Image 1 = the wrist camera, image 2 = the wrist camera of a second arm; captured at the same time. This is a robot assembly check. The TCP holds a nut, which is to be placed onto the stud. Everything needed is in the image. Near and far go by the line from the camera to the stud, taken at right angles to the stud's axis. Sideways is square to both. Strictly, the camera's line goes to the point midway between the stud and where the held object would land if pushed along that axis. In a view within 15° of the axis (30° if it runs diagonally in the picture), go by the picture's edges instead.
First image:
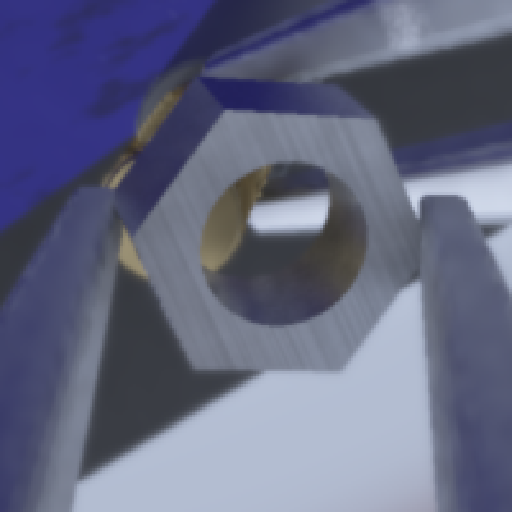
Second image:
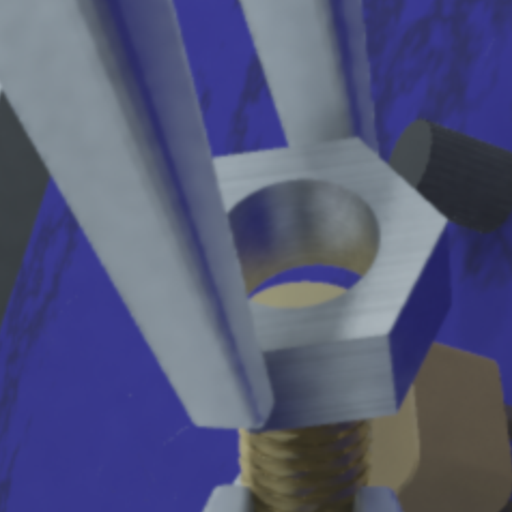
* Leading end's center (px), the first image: [251, 201]
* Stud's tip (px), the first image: [169, 217]
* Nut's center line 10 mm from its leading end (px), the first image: [275, 232]
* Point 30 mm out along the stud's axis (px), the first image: [111, 322]
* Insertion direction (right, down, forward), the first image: [0.12, -0.24, 0.96]
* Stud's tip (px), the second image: [306, 315]
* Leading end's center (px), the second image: [311, 325]
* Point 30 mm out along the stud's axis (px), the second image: [307, 65]
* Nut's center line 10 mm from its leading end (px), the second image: [300, 264]
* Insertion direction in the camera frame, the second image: [-0.01, 0.83, 0.56]
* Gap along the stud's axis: 5 mm
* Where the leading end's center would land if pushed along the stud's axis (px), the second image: [311, 366]
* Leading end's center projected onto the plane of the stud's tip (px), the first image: [258, 186]
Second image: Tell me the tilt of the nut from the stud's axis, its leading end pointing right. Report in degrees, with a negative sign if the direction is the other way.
+7
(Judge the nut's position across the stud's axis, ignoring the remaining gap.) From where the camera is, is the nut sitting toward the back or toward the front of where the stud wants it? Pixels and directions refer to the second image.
front
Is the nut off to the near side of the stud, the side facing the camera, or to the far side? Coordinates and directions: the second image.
near
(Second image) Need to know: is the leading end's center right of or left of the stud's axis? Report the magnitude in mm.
Right, 1 mm
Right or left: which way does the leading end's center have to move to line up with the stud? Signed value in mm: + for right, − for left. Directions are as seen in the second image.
-1
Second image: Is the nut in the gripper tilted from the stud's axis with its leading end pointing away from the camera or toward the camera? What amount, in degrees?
Away, 20°
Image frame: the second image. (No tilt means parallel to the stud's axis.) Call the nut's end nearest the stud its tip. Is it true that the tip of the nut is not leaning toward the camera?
Yes
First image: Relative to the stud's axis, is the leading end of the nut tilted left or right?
Left
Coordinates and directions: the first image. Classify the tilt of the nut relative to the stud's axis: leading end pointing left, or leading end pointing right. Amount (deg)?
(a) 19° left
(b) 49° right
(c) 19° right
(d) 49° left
a
